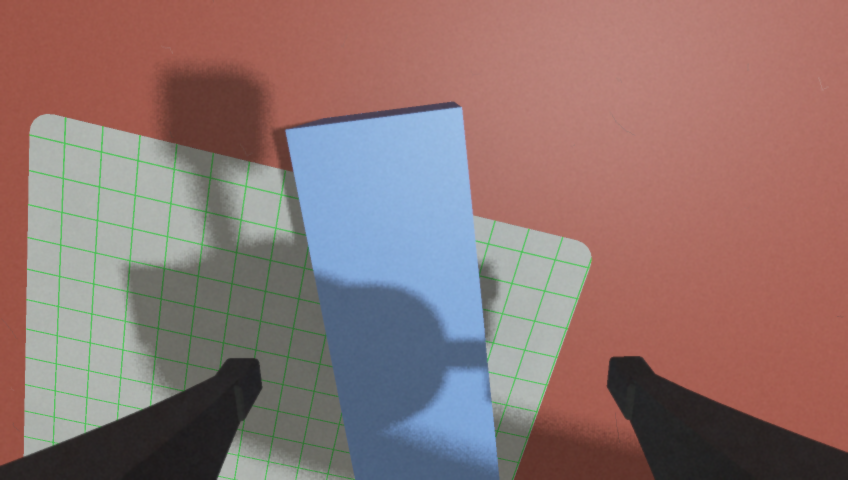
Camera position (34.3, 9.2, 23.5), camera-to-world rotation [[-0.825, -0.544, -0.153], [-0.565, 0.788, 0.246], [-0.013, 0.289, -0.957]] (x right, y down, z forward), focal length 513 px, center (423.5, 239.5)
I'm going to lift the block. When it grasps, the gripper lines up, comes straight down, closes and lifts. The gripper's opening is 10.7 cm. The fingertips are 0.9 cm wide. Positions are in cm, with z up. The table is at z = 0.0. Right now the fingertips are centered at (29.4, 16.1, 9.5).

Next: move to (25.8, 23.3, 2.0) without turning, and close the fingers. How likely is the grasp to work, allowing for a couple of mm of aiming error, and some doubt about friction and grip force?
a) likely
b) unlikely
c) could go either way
c

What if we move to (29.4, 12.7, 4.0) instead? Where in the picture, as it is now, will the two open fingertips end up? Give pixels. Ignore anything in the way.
(346, 237) and (618, 235)

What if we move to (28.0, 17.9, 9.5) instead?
(271, 435) and (603, 434)

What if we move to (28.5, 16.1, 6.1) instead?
(311, 337) and (596, 336)

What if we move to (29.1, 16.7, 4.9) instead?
(297, 325) and (566, 323)

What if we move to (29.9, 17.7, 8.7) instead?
(233, 388) and (557, 386)

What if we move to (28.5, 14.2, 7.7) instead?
(330, 316) and (649, 314)

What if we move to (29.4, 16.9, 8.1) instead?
(263, 367) and (578, 366)

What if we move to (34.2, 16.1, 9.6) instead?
(115, 293) and (480, 290)
